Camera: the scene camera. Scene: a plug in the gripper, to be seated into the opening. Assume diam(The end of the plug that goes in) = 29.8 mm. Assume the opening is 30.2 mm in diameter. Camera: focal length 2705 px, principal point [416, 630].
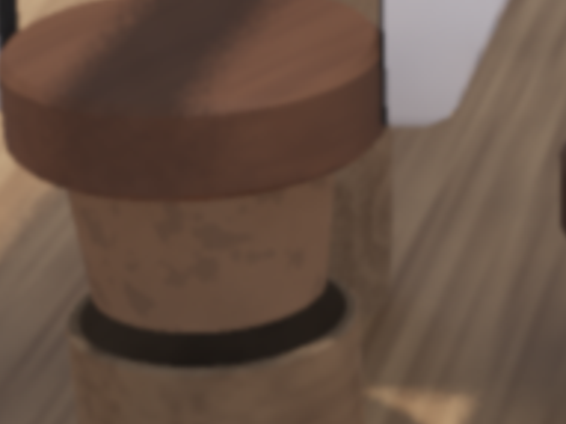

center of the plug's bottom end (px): [209, 284]
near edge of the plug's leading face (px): [213, 331]
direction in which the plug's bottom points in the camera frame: [0.03, 0.86, 0.51]
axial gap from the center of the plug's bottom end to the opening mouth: 2.9 mm
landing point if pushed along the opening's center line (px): [211, 307]

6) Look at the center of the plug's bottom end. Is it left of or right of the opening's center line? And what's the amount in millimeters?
0.2 mm left
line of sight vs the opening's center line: 67°
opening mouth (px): [212, 311]
